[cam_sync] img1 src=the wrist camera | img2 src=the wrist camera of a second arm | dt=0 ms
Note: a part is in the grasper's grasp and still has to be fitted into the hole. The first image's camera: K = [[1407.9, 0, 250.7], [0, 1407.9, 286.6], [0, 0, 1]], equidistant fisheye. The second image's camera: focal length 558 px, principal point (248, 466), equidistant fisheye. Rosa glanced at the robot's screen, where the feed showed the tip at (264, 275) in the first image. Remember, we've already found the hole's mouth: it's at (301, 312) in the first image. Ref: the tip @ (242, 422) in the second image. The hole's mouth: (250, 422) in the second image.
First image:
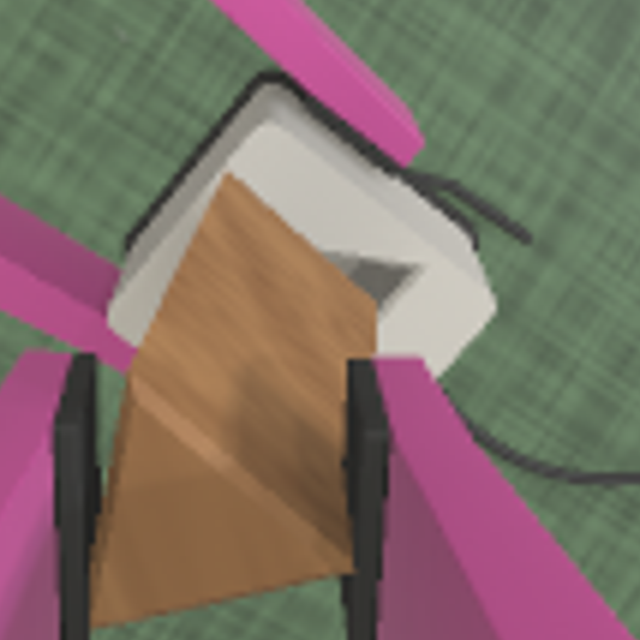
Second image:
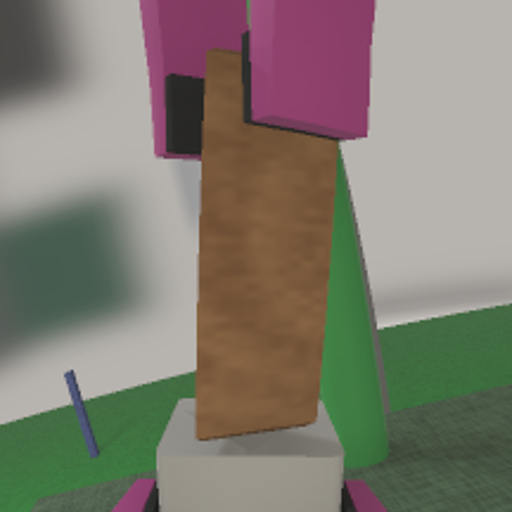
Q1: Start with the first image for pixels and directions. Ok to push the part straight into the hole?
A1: No. Swing the part's back end 4.1° right, pivoting on its tip. Twist it 33.5° counterclockwise, as seen from its back end. Shift the part 5 mm right and 6 mm away from the camera. Then push it straight in.
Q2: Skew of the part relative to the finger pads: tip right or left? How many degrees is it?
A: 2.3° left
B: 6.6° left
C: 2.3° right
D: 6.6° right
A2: D
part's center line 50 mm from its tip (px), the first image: (219, 424)
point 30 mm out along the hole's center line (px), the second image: (250, 290)
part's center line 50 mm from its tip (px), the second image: (252, 181)
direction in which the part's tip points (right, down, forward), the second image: [-0.04, 0.90, 0.43]
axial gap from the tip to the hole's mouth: 3 mm
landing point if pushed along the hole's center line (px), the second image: (242, 433)
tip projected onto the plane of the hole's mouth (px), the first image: (264, 269)
